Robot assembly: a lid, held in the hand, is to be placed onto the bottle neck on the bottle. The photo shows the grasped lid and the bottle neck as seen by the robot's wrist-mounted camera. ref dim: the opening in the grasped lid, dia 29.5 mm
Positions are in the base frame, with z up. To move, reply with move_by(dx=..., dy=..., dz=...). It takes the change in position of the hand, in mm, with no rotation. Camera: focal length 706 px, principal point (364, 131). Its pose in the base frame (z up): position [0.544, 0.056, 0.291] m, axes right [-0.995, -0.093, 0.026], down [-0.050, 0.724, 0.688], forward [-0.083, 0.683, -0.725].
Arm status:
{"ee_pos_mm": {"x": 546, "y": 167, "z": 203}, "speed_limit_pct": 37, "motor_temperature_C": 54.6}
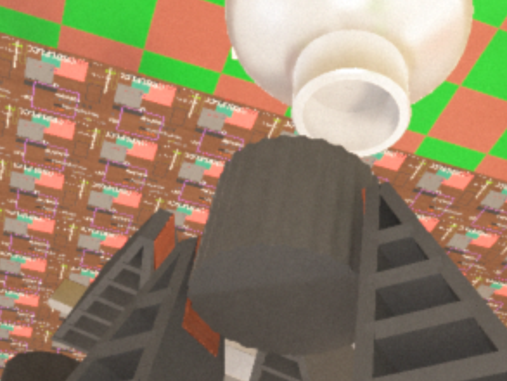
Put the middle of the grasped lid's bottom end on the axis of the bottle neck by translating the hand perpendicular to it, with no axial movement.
move_by(dx=-11, dy=4, dz=0)
